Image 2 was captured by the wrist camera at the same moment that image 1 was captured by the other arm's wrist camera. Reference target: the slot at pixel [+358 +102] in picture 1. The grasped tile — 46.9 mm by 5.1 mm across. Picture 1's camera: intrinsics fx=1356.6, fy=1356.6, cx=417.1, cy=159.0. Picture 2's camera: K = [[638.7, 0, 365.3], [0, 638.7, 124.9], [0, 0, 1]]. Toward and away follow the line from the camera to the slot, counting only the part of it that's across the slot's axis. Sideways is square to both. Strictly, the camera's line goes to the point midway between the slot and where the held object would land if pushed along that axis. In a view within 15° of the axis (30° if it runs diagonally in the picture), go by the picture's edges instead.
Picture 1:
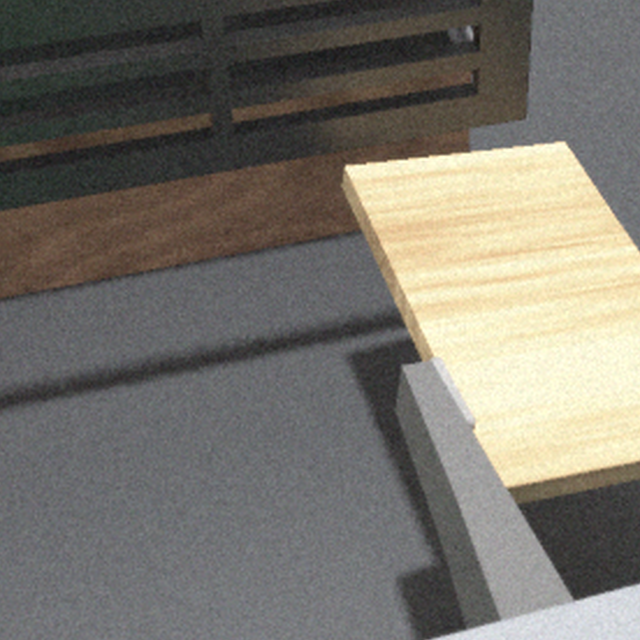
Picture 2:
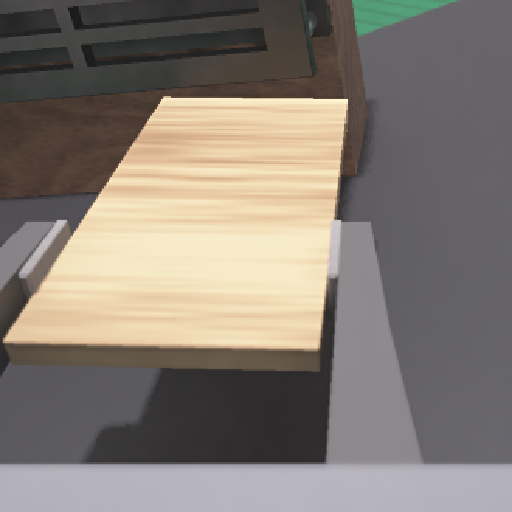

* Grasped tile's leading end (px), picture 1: (455, 163)
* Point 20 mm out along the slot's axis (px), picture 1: (386, 163)
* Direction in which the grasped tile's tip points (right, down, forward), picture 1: [-0.33, -0.61, 0.72]
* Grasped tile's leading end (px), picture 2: (256, 106)
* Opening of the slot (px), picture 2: (172, 47)
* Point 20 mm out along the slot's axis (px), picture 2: (141, 78)
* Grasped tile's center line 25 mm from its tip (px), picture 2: (236, 160)
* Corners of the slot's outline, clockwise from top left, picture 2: (80, 44), (262, 27), (267, 50), (87, 67)
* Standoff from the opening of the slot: 2.4 mm
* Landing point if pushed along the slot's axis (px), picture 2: (258, 102)
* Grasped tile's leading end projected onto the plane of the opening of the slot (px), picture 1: (452, 156)
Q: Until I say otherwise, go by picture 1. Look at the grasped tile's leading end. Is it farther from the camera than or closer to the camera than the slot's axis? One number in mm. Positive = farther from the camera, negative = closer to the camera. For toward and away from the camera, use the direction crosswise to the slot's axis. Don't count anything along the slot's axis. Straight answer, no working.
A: 22.4
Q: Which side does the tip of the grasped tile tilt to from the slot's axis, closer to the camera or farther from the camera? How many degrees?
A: 4° closer
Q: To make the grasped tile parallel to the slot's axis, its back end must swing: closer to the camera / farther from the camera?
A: Closer
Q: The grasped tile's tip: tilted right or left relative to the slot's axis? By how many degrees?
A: 1° left
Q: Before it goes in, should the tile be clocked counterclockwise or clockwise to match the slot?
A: counterclockwise
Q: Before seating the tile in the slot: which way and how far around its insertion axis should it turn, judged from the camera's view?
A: counterclockwise 7°
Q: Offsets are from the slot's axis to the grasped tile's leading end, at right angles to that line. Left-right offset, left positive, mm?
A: -11.6 mm
